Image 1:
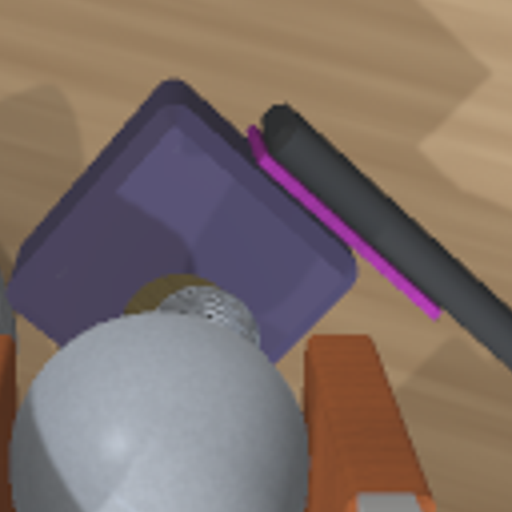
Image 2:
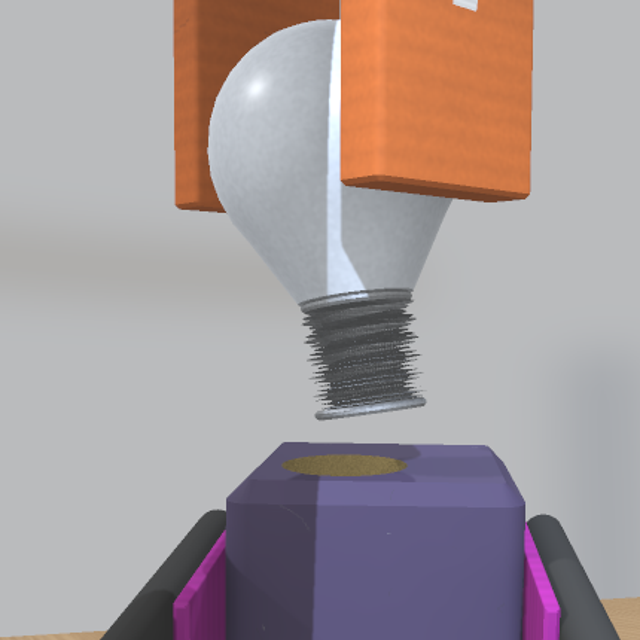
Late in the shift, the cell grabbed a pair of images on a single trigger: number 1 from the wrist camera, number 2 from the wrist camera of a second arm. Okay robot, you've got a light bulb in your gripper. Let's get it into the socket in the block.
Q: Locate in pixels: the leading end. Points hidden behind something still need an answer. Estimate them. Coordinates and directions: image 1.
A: (204, 337)
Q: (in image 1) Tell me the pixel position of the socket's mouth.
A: (180, 332)
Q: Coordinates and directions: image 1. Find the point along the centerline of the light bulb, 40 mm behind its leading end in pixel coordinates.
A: (144, 506)
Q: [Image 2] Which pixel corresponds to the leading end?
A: (371, 413)
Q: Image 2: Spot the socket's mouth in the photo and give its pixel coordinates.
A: (345, 464)
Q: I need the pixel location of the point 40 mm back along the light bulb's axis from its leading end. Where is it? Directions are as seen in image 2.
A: (327, 85)
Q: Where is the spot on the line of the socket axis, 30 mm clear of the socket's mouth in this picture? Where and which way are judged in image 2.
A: (348, 215)
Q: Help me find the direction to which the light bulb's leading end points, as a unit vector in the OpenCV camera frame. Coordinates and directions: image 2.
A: [0.14, 0.99, -0.03]
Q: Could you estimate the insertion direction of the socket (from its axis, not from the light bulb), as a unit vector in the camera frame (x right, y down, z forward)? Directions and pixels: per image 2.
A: [-0.02, 1.00, 0.06]
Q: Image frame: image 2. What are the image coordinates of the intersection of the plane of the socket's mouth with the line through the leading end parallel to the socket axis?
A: (370, 466)
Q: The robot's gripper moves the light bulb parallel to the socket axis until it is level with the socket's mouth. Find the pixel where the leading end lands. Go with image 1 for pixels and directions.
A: (202, 319)
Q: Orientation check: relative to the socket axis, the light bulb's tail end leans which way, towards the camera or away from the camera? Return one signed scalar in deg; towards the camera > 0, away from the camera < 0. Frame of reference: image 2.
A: -6
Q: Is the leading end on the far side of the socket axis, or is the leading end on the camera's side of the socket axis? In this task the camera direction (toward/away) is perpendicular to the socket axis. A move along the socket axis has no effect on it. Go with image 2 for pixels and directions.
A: Camera's side
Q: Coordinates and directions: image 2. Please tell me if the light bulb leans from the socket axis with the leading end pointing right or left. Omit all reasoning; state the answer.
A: Right
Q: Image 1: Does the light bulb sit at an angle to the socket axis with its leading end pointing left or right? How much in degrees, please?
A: Right, 10°
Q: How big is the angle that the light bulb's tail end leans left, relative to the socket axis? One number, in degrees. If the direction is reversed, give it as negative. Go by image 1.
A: 10
